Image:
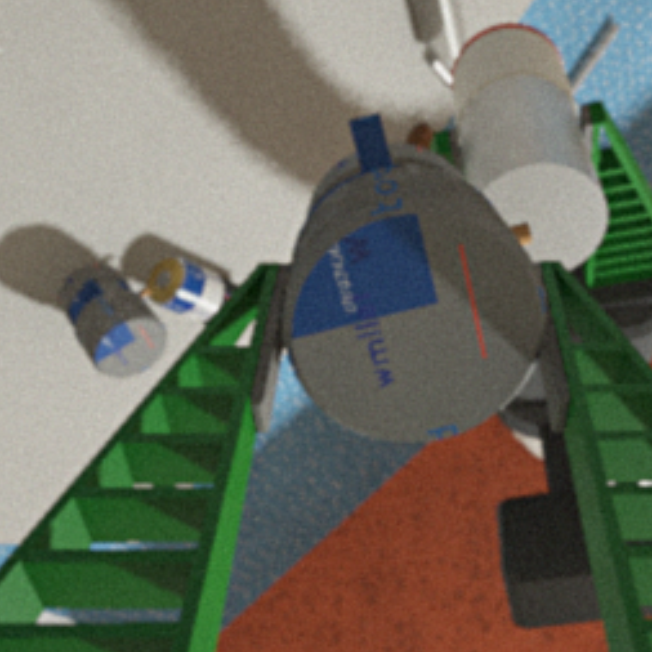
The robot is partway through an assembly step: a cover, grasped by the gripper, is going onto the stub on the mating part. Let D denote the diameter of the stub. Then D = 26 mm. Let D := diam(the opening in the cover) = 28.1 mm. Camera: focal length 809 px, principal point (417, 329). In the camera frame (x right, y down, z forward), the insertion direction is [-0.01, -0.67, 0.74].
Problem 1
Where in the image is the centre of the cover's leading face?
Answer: (393, 231)
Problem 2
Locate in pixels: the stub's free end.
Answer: (537, 224)
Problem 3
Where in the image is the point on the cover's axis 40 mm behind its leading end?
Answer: (413, 315)
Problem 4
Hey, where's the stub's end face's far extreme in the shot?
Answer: (539, 278)
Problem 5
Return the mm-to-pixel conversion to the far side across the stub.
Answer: 4.4
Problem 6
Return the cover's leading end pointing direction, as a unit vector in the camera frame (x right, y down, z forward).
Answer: [-0.10, -0.39, 0.91]
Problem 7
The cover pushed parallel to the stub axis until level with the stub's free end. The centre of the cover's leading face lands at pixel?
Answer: (393, 212)
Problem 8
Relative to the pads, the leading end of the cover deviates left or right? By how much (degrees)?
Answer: Left, 5 deg
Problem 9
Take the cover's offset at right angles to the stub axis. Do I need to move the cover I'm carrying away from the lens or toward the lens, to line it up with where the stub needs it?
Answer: I need to move it away from the lens.
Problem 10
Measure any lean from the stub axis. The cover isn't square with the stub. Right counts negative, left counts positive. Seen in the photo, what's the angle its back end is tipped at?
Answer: -7°
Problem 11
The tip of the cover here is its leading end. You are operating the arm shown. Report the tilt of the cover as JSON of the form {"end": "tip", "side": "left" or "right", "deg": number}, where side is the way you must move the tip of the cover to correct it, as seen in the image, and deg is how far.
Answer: {"end": "tip", "side": "right", "deg": 7}
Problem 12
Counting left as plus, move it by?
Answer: -26.5 mm
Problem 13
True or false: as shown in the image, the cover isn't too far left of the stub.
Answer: False
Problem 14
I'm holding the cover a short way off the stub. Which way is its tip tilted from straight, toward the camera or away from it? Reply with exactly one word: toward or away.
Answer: away
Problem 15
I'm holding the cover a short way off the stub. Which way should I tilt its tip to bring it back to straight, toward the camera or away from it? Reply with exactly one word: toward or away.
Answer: toward
